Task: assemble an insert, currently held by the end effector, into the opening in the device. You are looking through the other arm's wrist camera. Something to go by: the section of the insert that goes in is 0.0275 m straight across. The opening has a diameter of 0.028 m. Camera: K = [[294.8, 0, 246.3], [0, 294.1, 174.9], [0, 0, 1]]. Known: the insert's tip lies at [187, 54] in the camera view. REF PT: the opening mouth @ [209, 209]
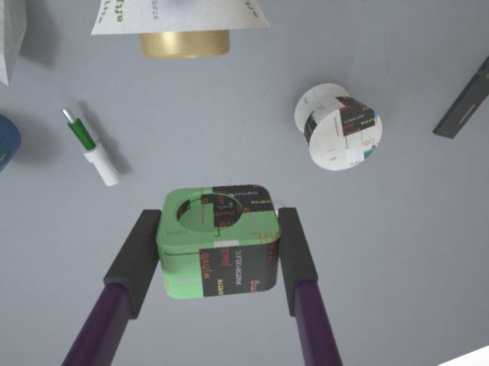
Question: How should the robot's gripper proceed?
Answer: Swing the insert's back end 3° toward the viewer, pivoting on its tip. Move the insert 4 mm to the right. Then slide it straight in.
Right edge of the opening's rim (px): [241, 205]
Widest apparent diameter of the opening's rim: 66 px
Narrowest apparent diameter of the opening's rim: 39 px
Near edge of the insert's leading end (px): [187, 58]
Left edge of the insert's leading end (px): [145, 56]
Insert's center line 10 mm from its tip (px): [183, 19]
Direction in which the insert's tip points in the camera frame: [0.04, 0.89, 0.45]
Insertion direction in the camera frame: [-0.01, 0.87, 0.50]
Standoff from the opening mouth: 62 mm
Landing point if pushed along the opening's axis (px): [201, 209]
